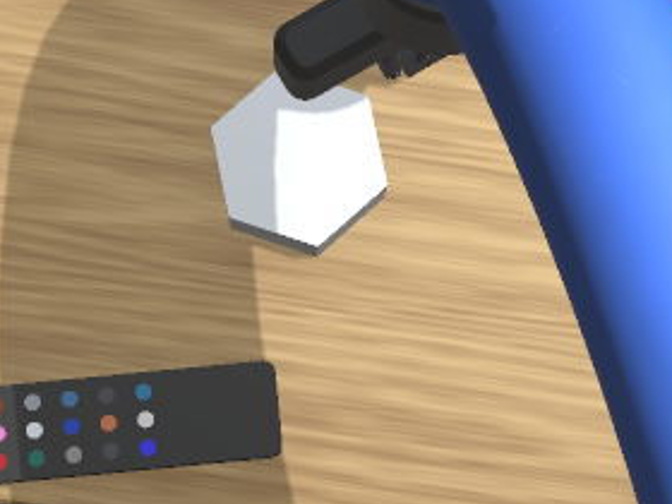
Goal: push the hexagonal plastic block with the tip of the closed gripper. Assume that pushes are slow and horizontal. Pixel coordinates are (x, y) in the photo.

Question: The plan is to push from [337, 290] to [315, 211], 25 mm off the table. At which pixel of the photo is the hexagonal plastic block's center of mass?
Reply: [298, 162]

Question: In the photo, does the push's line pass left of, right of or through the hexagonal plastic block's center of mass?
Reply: Through it

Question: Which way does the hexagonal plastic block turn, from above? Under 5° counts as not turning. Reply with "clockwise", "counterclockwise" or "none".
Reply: none
